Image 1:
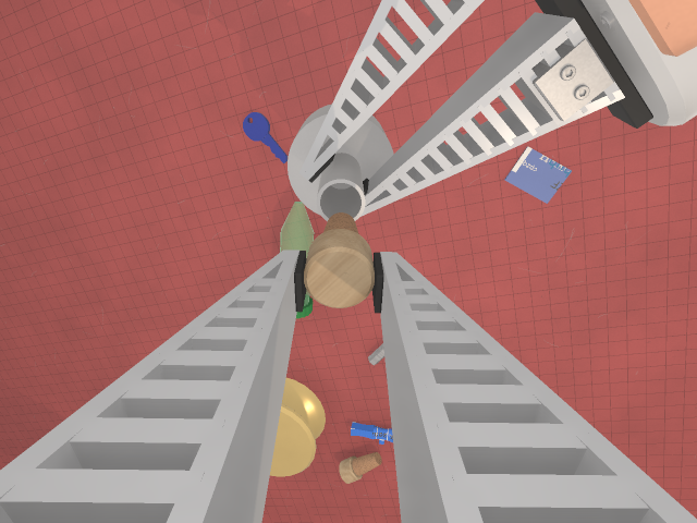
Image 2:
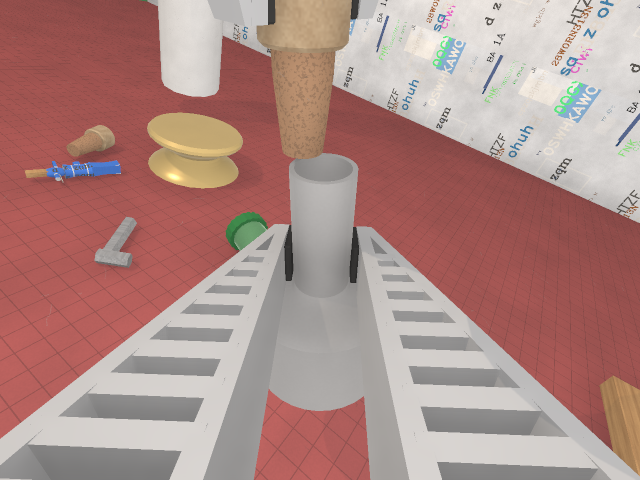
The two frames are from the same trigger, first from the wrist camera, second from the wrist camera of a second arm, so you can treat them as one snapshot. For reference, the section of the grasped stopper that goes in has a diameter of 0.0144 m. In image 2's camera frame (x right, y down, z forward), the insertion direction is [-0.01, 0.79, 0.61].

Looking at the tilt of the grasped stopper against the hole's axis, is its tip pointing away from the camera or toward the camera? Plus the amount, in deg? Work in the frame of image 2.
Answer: 1° away
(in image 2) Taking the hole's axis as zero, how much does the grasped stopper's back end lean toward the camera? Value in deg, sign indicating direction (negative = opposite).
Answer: 1
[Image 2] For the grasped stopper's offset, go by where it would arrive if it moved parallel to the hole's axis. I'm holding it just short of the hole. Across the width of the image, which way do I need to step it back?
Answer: To the right.
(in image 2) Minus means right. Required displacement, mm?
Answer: -5.5 mm
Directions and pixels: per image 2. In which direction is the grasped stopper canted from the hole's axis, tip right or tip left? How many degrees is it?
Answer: 1° left
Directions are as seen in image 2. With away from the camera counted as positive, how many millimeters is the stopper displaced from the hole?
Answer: 6.4 mm
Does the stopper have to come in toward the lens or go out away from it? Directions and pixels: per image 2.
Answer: in
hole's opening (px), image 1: [340, 203]
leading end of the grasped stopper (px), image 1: [341, 226]
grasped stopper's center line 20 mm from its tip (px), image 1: [340, 250]
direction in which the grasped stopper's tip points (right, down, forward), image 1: [0.00, -0.47, 0.88]
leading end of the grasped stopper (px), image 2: [302, 150]
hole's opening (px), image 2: [323, 167]
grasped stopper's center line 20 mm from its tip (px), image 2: [303, 68]
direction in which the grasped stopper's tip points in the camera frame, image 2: [-0.04, 0.78, 0.62]
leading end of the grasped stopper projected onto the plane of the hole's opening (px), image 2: [302, 156]
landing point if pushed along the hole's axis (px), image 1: [341, 224]
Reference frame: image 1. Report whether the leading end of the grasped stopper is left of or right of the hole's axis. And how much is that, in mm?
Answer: 0.3 mm right
